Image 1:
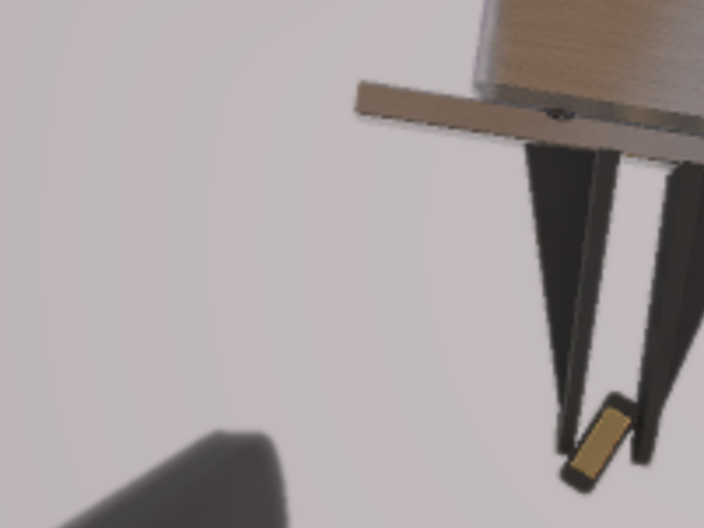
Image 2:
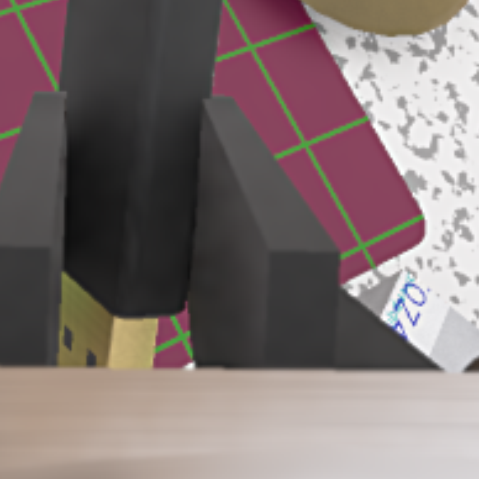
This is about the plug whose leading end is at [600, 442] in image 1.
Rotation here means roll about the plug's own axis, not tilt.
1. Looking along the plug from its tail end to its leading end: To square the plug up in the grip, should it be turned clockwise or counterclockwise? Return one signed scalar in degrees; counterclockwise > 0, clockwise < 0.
-24
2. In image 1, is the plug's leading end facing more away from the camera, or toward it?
toward
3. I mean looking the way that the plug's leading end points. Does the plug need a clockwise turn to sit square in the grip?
yes
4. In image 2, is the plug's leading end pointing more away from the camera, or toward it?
away
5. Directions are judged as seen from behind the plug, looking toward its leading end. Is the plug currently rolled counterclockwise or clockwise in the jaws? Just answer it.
counterclockwise
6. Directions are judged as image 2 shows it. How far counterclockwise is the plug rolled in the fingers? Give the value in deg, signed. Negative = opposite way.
24
